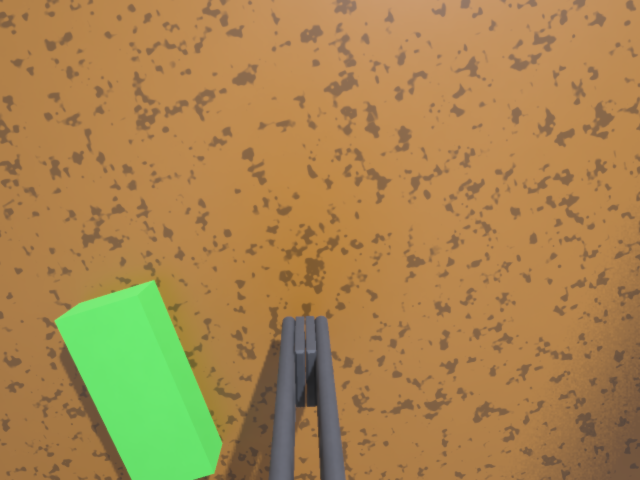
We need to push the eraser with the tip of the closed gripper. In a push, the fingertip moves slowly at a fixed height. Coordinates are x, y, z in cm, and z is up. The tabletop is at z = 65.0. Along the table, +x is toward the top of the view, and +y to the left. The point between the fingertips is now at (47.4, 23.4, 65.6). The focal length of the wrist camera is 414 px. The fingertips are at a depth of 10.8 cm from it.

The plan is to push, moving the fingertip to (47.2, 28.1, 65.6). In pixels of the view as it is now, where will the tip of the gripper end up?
(122, 351)

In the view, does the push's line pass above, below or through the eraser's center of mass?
Above it

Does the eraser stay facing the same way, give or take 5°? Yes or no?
No
